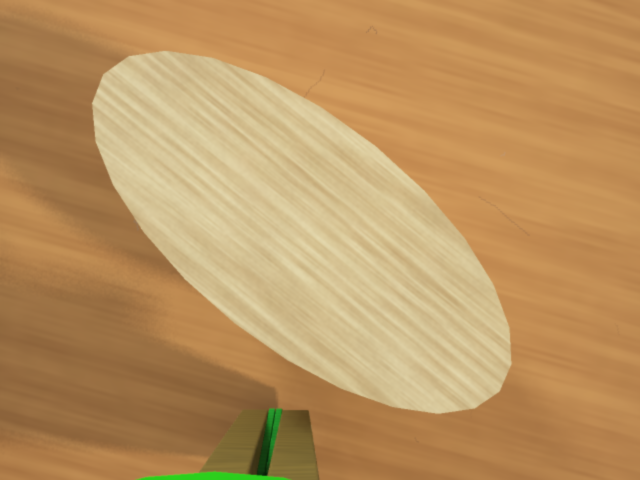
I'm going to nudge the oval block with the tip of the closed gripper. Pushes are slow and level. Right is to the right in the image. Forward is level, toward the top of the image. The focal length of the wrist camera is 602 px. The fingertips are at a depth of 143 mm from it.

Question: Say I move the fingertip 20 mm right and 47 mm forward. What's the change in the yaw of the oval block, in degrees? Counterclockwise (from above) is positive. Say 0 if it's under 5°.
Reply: 39

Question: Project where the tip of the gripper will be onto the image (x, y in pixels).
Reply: (361, 243)

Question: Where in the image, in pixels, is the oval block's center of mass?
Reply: (306, 230)

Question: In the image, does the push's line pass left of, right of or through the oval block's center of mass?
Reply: Right of it

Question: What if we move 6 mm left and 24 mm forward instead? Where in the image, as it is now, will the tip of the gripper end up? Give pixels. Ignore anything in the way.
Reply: (250, 340)
